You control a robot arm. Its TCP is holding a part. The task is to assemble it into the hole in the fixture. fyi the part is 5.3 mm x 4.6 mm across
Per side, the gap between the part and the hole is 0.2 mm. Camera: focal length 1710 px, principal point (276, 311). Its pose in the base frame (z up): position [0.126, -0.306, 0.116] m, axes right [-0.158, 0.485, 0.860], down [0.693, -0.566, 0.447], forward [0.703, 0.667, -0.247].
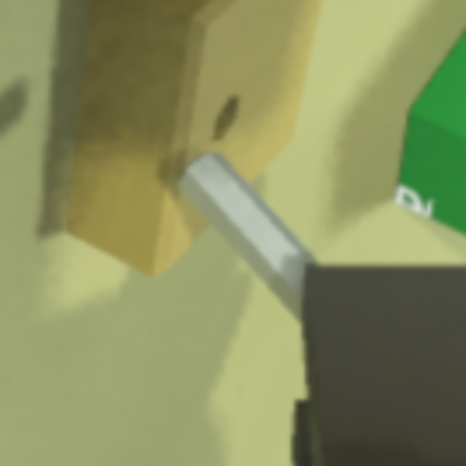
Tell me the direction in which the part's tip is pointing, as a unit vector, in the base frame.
[-0.26, 0.24, -0.94]
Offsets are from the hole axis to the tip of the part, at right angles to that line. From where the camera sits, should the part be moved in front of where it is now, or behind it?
behind
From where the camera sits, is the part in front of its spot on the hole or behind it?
in front
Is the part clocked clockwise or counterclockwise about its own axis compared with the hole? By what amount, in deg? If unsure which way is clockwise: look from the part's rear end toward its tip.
Hard to tell from this view: probably between 27 degrees clockwise and 4 degrees counterclockwise. A closer look or another angle would help.
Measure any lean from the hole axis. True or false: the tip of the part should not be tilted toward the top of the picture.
True
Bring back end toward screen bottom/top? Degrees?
Toward screen top, 21°
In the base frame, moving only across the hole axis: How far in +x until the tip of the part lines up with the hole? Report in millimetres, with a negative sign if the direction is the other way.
3.7
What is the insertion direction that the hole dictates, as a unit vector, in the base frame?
[0.00, 0.00, -1.00]
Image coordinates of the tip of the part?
(196, 166)
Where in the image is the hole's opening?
(225, 118)
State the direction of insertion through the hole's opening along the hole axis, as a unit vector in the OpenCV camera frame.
[-0.86, -0.45, 0.25]
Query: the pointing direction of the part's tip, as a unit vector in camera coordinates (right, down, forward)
[-0.65, -0.73, 0.21]
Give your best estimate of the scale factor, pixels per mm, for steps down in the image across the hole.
9.7
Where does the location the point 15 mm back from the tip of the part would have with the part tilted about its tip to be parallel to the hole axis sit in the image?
(331, 233)
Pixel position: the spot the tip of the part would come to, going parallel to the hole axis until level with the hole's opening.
(167, 151)
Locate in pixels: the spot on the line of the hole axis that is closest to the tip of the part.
(253, 132)
